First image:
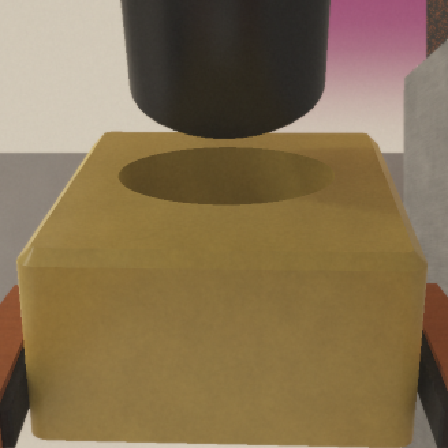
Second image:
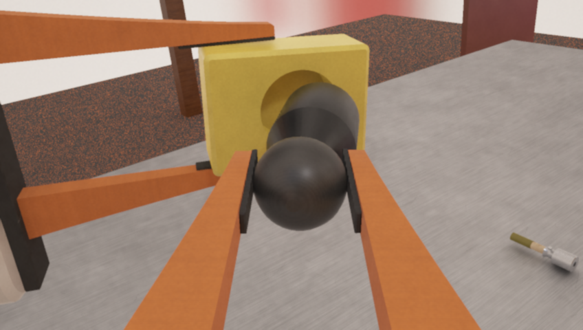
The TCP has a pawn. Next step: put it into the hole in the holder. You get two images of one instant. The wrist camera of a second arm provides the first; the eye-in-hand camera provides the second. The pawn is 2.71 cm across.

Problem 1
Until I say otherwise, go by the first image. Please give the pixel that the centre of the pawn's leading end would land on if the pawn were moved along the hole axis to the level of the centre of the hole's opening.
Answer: (227, 166)
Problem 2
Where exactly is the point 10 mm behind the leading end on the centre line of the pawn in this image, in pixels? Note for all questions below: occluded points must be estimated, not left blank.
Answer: (225, 17)
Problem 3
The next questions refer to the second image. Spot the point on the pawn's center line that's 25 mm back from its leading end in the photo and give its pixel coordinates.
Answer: (311, 146)
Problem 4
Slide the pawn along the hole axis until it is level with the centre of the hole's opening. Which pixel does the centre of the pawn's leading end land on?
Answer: (310, 109)
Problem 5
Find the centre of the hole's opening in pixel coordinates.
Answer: (300, 110)
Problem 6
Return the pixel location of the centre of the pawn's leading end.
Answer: (320, 119)
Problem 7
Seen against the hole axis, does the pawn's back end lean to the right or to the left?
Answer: Left
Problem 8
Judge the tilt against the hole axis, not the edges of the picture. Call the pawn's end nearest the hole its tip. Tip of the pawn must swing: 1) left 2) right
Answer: 1
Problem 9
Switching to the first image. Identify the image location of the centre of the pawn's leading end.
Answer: (227, 82)
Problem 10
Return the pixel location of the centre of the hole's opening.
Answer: (226, 173)
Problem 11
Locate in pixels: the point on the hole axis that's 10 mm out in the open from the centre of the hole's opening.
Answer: (226, 101)
